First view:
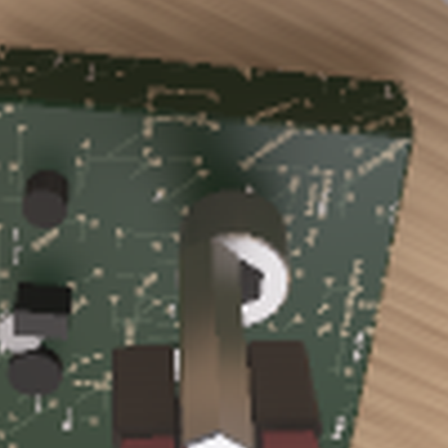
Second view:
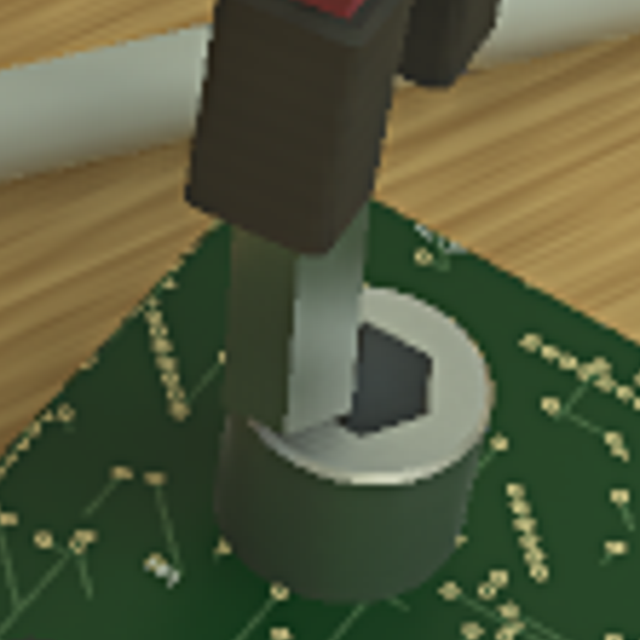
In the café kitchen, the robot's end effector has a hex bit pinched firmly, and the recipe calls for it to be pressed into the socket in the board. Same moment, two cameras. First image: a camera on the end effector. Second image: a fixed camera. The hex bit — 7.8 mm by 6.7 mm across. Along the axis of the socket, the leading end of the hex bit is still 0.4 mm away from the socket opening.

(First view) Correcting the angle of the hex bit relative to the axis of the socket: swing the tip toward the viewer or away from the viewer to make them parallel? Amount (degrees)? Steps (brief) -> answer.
If it were straight, the hex bit would be seen about 34° from end-on
It's seen about 29° from end-on
Its rear end leans 34 - 29 = 5° toward the viewer, so its tip points away from the viewer
So: 5° toward
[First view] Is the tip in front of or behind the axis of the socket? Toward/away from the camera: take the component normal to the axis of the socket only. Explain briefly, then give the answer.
The first view: tip at (207, 264), socket at (233, 283)
The second view: tip at (287, 388), socket at (364, 379)
Let g be the gap along the axis, d the offset away from the first view's camera, and s the offset to the right in the first view
s ≈ -3.0 mm
In the first view it looks -2.3 mm out along the axis: 0.57 g + 0.82 d + 0.01 s = -2.3
In the second view it looks -1.2 mm out along the axis: 0.66 g - 0.22 d + 0.72 s = -1.2
Solving: g = 0.4 mm, d = -3.1 mm
So: In front
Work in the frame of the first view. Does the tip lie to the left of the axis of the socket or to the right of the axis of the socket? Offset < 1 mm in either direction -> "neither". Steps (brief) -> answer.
Tip at (207, 264), socket at (233, 283)
Gap along the axis ≈ 0.4 mm
Pushed straight in, it lands at (207, 262)
Its miss has a component of 25.6 px to the left
Scale that way ≈ 8.4 px/mm
Offset = 25.6 / 8.4 = 3.0 mm
So: Left
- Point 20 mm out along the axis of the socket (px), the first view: (235, 388)
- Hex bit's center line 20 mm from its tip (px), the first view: (211, 354)
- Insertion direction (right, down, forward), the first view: [0.00, -0.54, 0.84]
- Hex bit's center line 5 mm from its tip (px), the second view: (292, 319)
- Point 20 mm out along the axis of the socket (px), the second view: (421, 113)
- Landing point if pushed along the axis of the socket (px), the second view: (286, 393)
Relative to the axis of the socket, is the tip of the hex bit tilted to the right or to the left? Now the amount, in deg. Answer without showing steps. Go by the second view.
5° right
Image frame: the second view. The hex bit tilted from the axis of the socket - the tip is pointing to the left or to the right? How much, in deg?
5° right
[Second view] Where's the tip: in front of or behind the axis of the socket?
In front
